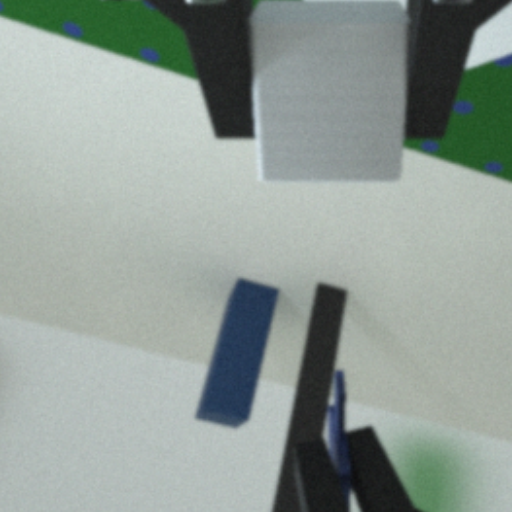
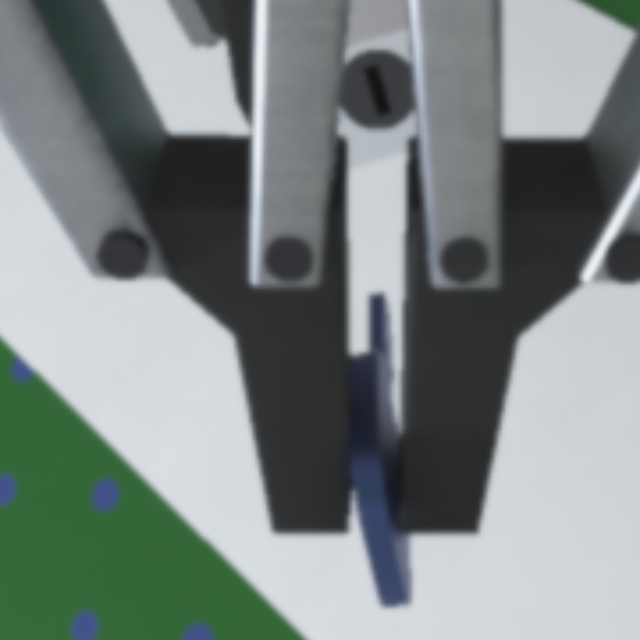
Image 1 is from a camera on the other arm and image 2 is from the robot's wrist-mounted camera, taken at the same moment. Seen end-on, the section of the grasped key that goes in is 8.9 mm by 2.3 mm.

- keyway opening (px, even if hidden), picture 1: (342, 166)
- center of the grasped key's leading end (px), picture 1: (339, 373)
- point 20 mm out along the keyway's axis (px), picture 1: (341, 240)
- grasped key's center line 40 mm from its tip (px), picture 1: (338, 468)
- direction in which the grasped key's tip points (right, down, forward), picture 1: [0.00, -0.89, -0.46]
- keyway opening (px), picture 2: (377, 90)
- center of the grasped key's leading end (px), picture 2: (380, 306)
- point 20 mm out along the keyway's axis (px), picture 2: (377, 142)
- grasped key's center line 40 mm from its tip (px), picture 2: (382, 506)
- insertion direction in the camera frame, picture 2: [0.00, -0.73, 0.68]
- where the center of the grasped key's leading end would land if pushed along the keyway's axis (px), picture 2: (380, 103)
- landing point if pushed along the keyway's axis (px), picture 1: (341, 161)
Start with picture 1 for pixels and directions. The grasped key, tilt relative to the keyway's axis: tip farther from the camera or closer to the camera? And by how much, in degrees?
closer, 1.2 degrees
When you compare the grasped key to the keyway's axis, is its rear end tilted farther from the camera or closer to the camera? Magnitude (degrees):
farther, 1.2 degrees
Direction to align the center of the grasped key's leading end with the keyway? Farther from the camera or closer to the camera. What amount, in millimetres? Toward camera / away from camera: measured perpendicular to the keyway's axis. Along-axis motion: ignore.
closer, 2.4 mm
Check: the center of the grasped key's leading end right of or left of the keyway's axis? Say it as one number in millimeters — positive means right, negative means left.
-0.1
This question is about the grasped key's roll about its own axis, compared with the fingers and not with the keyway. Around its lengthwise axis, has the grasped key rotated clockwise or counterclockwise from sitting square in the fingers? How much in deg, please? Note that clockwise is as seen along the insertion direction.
counterclockwise, 9.6 degrees
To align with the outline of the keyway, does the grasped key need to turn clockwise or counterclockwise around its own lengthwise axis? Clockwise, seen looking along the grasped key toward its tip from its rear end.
counterclockwise
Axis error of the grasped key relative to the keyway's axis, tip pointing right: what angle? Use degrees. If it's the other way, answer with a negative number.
+0.1
